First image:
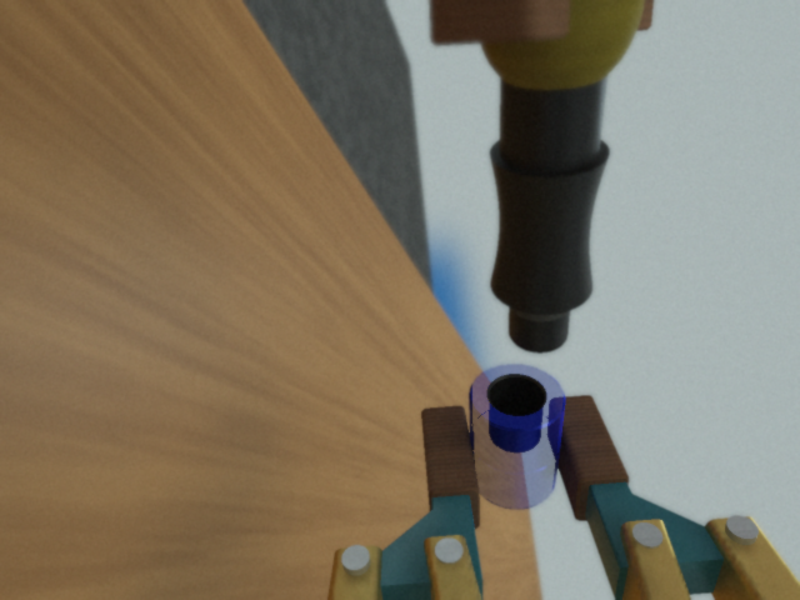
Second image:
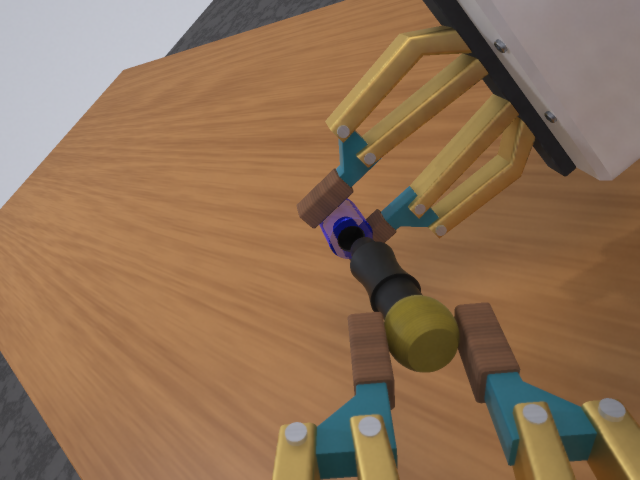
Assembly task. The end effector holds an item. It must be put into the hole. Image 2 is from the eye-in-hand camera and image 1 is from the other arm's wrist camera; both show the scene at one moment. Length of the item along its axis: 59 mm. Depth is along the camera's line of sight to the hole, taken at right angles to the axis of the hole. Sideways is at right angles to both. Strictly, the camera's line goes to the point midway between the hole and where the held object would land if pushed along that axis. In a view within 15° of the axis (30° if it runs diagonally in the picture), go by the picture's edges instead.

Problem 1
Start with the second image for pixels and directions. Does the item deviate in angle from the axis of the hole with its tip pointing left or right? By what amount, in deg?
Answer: 1 degree left
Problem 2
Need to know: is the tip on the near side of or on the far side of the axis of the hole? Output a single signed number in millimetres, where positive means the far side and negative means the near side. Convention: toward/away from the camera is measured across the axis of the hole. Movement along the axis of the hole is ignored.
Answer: -3
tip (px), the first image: (537, 334)
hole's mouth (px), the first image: (516, 394)
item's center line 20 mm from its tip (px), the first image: (543, 233)
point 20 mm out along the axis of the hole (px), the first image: (520, 310)
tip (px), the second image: (363, 249)
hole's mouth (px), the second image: (351, 239)
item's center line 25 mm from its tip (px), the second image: (386, 283)
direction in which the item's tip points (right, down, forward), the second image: [-0.22, -0.42, 0.88]
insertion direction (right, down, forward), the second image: [-0.19, -0.42, 0.89]
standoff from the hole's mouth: 17 mm
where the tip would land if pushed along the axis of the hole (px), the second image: (351, 230)
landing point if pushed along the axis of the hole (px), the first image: (532, 403)
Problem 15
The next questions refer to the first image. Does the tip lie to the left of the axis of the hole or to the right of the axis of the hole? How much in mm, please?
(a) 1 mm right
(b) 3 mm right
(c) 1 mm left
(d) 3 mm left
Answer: b
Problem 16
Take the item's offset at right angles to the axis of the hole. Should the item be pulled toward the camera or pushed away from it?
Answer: pushed
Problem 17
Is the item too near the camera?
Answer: Yes
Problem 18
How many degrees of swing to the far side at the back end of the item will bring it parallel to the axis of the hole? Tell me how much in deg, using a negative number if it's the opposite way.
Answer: 1
